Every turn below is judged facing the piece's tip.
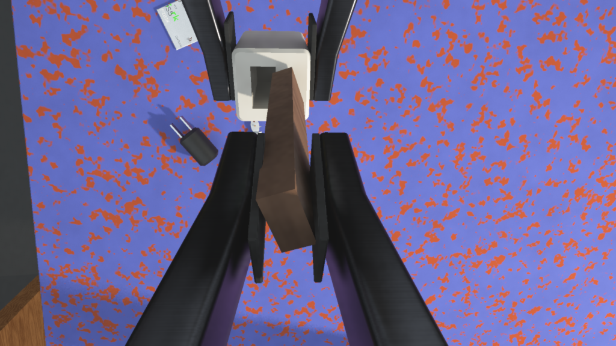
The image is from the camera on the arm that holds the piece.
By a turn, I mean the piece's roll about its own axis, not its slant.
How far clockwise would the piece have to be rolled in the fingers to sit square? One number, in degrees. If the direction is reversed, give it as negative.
-19
